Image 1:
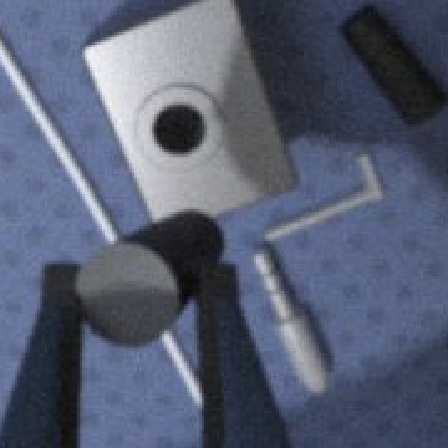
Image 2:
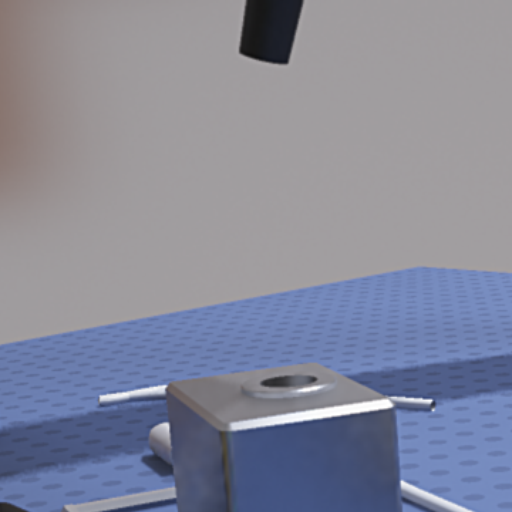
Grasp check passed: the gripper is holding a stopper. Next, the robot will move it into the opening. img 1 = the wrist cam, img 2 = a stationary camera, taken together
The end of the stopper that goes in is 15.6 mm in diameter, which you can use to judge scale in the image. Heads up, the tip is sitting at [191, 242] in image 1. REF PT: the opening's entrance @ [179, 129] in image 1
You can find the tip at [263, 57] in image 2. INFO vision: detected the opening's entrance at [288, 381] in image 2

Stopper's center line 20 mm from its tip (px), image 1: [164, 264]
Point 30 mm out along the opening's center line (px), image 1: [182, 155]
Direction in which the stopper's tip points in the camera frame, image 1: [0.32, -0.17, 0.93]
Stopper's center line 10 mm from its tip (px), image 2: [270, 20]
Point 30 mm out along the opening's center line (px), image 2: [280, 276]
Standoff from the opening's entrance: 89 mm
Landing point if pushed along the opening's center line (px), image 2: [289, 379]
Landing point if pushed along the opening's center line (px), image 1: [178, 137]
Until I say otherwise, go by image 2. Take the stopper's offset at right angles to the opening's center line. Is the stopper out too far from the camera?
Yes
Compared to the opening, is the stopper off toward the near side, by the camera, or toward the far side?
Toward the far side, 2 mm.
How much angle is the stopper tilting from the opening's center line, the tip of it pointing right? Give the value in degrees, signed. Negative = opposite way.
-15.6
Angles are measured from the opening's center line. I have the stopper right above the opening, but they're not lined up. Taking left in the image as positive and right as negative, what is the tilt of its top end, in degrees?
-15.6°
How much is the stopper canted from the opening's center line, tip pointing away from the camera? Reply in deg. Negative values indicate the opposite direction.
10.9
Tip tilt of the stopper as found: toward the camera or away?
As found, the tip is tilted 10.9° away from the camera.
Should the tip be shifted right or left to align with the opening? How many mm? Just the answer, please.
0 mm
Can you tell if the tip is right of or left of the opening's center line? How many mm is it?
0 mm
